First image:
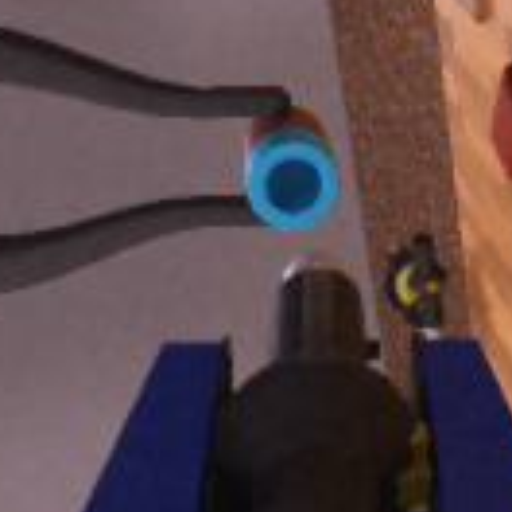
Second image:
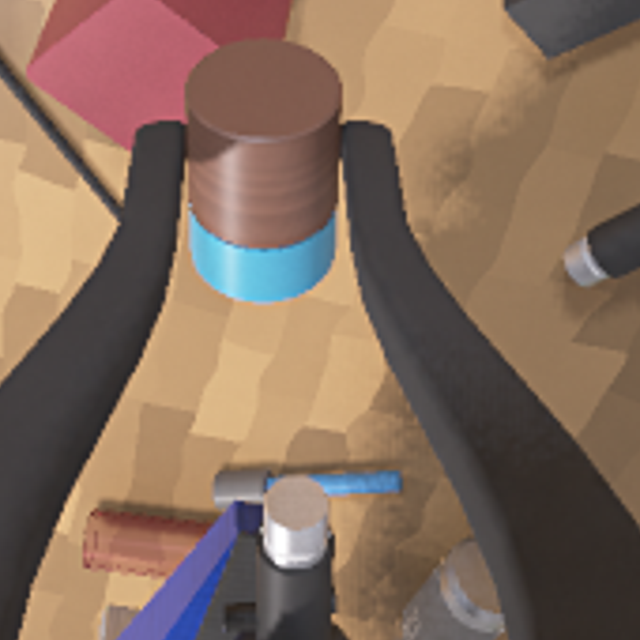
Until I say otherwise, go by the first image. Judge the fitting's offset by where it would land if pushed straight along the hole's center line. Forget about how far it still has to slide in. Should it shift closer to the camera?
No
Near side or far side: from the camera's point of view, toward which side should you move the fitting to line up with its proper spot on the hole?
Far side
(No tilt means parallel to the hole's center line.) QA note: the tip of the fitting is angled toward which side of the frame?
Right
